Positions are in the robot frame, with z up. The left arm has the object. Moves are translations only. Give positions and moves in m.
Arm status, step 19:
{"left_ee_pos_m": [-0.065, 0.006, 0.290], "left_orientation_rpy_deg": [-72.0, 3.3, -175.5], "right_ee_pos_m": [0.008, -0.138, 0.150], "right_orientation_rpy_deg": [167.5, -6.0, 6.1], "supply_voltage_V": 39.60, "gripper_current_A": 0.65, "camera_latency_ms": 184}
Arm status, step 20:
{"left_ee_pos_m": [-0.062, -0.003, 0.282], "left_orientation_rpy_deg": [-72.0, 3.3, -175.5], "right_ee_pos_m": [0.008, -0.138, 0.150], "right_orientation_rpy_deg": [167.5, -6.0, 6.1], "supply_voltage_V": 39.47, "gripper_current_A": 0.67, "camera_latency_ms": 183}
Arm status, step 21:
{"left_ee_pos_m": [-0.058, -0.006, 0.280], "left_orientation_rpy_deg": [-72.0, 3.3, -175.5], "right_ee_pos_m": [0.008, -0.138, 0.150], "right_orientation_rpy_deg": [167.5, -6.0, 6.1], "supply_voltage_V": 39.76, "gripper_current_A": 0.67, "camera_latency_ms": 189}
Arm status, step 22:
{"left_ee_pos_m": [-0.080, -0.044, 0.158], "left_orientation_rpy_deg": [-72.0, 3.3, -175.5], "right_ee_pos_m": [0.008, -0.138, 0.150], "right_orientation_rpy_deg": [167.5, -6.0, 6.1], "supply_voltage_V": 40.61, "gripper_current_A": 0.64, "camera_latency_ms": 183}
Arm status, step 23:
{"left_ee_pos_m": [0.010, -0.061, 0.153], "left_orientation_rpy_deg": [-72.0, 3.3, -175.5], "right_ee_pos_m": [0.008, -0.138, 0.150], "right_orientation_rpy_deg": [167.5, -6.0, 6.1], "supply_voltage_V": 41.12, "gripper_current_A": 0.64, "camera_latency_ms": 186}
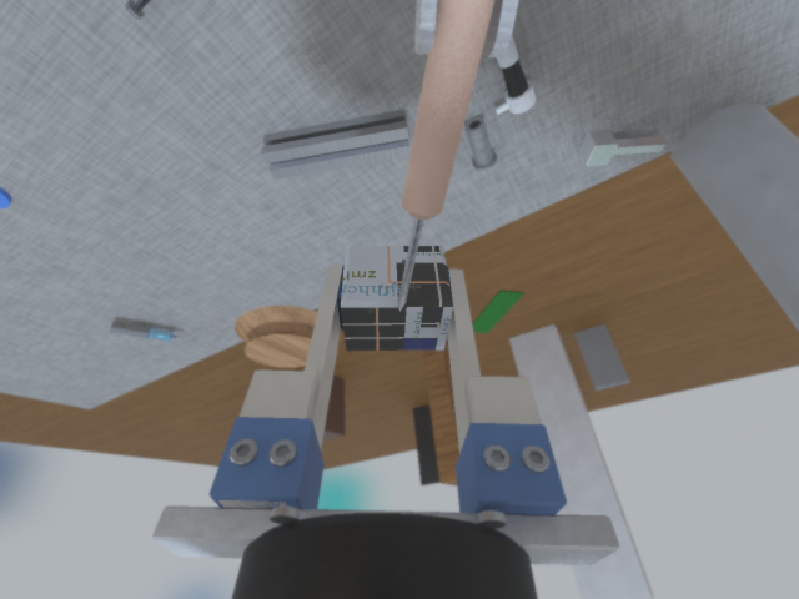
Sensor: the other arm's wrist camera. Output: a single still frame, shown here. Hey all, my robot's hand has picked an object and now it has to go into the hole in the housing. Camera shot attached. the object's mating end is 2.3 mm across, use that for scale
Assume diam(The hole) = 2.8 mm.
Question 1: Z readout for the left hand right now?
0.153 m
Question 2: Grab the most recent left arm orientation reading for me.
[-72.0, 3.3, -175.5]
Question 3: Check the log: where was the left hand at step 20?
[-0.062, -0.003, 0.282]
